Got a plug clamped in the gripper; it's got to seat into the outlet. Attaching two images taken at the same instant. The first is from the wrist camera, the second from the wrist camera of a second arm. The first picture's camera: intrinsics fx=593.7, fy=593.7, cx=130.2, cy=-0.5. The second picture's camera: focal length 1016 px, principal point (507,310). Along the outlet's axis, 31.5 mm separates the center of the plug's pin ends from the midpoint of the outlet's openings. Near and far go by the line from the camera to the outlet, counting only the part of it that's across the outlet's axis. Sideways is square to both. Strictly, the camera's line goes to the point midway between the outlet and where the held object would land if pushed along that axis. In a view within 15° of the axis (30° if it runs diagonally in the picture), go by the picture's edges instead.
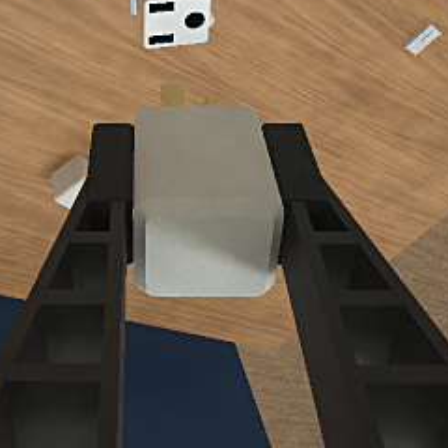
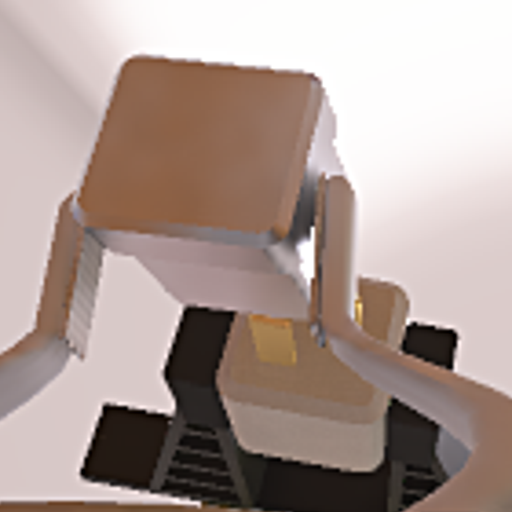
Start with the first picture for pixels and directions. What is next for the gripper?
Swing the plug's rear end 7 degrees right and 9 degrees farther from the camera, pivoting on its tip. Shift the plug 4.8 mm right and 4.6 mm closer to the camera. Then push it straight in.
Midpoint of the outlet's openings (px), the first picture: (177,22)
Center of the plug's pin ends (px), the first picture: (189,103)
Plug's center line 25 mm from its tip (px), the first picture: (196,165)
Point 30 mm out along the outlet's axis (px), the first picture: (200,83)
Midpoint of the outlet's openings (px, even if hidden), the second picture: (267,247)
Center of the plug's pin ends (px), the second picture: (310,292)
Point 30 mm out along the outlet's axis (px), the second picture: (319,324)
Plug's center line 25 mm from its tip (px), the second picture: (317,350)
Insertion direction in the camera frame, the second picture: [-0.06, -0.35, -0.93]
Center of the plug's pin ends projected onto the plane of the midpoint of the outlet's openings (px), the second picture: (255,205)
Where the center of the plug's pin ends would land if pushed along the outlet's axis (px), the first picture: (167,37)
